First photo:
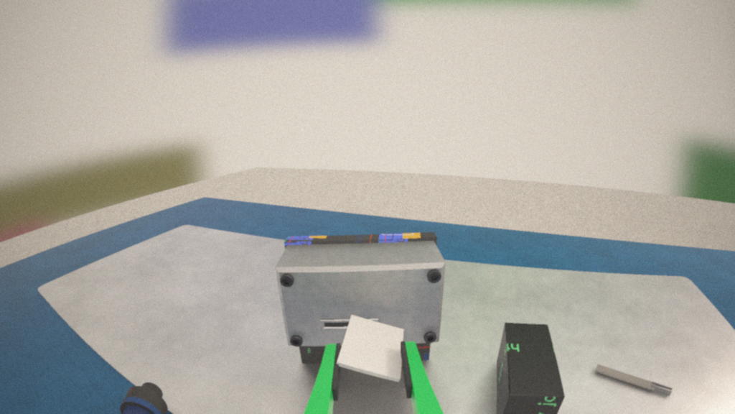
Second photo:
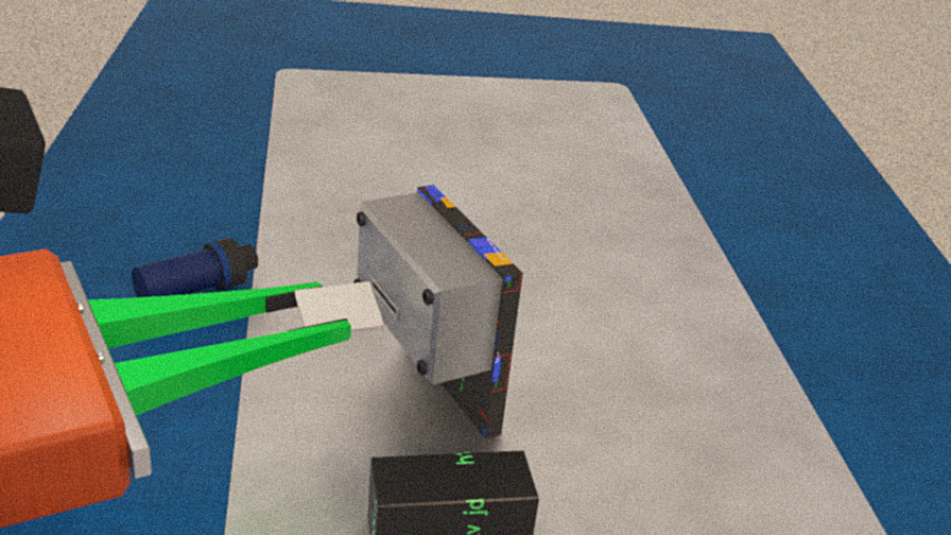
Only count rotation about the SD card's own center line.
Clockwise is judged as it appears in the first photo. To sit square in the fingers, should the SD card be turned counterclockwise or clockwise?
counterclockwise
